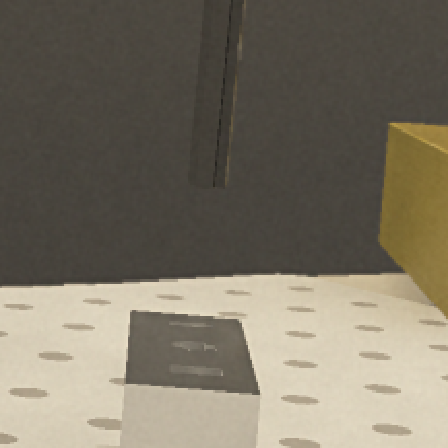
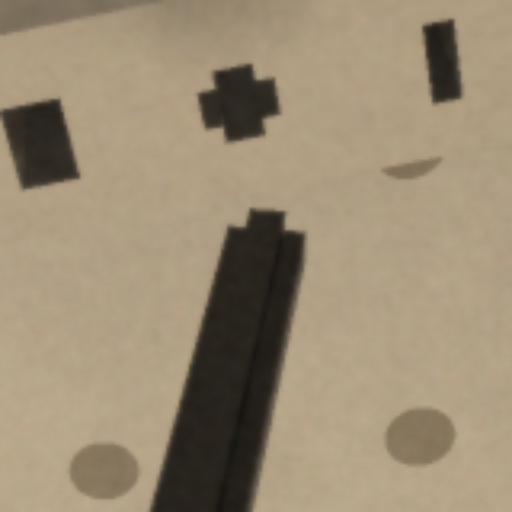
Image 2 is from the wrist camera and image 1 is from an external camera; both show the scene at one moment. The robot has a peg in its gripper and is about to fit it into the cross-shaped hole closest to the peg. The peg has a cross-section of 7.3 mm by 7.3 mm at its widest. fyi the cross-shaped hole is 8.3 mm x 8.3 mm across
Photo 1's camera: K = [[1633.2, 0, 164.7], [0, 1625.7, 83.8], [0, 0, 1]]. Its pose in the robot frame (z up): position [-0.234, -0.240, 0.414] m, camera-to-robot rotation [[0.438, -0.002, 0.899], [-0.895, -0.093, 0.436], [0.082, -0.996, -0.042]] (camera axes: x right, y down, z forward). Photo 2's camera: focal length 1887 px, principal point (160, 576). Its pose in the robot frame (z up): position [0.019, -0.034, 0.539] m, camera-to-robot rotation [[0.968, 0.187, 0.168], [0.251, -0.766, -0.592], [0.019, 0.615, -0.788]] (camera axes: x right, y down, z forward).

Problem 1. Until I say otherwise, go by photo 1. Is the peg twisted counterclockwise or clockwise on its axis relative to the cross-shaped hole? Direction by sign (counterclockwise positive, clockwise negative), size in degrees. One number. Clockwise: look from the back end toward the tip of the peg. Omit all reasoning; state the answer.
-12
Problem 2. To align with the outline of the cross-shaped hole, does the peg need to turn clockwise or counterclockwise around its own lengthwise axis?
counterclockwise
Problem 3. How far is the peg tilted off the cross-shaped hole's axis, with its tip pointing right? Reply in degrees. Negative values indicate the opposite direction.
-1
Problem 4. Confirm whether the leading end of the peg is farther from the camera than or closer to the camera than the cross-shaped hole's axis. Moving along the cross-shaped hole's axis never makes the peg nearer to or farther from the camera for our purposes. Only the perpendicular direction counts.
farther
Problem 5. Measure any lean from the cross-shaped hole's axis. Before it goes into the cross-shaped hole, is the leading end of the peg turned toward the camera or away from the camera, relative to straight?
away
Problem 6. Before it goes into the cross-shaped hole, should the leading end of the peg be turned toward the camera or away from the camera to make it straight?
toward
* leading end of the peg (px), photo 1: (207, 185)
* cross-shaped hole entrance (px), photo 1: (193, 345)
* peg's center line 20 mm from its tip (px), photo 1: (217, 85)
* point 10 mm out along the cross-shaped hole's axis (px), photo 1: (197, 294)
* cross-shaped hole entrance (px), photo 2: (239, 103)
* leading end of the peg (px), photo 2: (267, 243)
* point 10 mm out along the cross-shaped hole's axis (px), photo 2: (244, 144)
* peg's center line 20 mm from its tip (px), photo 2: (238, 362)
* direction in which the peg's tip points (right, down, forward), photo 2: [0.17, -0.64, 0.75]
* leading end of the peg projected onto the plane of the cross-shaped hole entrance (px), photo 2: (248, 102)
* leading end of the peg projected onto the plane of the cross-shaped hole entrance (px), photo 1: (193, 344)
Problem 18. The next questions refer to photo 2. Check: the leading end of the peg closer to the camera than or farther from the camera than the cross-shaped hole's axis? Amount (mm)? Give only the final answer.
0.0 mm
